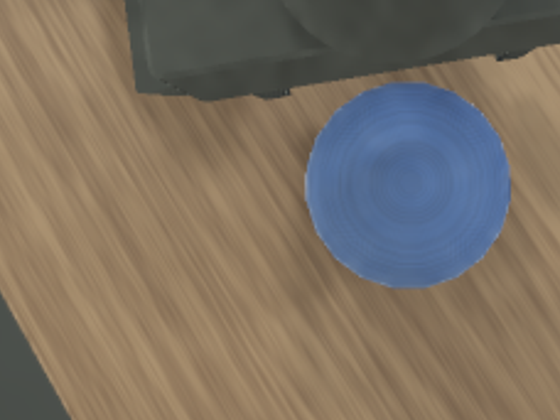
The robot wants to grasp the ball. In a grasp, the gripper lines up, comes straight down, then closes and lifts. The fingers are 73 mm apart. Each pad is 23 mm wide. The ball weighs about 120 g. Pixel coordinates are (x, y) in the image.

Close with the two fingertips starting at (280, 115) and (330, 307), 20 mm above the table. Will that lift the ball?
No.
